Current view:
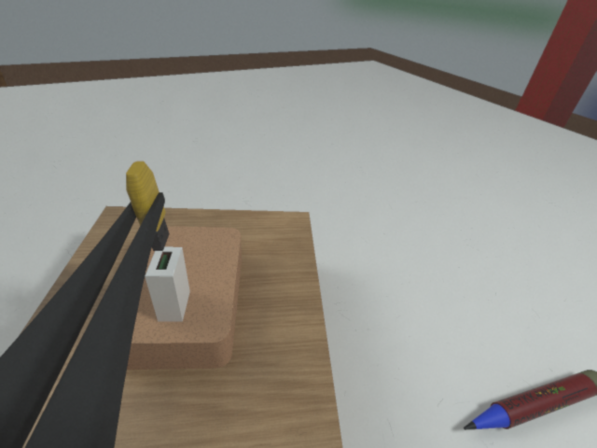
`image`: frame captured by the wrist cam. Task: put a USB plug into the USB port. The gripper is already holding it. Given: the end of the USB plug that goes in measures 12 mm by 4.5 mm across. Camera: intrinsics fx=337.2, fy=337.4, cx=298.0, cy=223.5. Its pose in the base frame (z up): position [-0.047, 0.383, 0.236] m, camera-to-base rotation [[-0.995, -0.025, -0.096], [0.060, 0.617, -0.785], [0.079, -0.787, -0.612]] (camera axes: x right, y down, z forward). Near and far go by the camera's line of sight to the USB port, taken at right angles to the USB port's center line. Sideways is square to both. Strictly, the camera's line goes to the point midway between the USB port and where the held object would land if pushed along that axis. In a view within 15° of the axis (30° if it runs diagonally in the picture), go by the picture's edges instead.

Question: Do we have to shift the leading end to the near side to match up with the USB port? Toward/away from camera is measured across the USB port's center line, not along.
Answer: yes
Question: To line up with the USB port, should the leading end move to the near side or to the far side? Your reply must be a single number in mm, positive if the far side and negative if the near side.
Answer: -2
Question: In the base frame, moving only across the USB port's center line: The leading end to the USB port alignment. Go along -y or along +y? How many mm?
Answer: +y, 2 mm
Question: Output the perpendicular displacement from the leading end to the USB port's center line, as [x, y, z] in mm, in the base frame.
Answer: [-0.2, 2.1, 0.0]
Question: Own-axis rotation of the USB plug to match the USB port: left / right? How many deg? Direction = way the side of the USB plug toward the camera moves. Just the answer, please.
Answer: 0°
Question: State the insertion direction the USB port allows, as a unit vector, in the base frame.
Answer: [0.00, 0.00, -1.00]
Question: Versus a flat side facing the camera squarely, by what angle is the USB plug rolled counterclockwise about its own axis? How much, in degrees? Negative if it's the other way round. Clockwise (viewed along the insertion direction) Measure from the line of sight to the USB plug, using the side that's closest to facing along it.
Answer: -25
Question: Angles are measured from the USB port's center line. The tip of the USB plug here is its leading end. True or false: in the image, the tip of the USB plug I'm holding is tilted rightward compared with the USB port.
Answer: True
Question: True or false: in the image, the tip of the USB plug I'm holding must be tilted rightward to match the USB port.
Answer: False
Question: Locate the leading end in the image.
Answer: [161, 242]
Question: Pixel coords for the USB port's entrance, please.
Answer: [164, 260]
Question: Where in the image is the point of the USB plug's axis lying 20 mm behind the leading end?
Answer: [149, 206]
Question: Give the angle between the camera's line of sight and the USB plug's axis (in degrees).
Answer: 52°
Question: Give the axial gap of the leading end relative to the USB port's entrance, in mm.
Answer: 9 mm
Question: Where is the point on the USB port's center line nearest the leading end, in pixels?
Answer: [160, 245]
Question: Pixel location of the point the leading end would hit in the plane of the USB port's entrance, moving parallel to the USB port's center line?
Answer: [165, 257]
